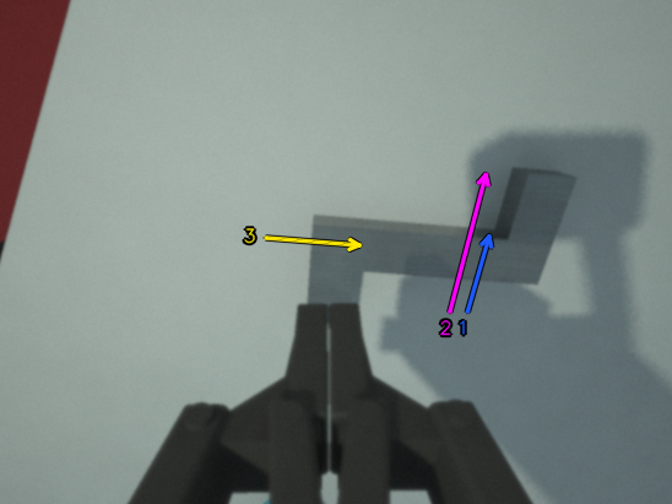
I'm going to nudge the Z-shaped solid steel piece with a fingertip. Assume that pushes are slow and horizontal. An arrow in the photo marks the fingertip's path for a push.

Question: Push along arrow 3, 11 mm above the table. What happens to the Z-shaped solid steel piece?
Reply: It slides along with almost no turn.
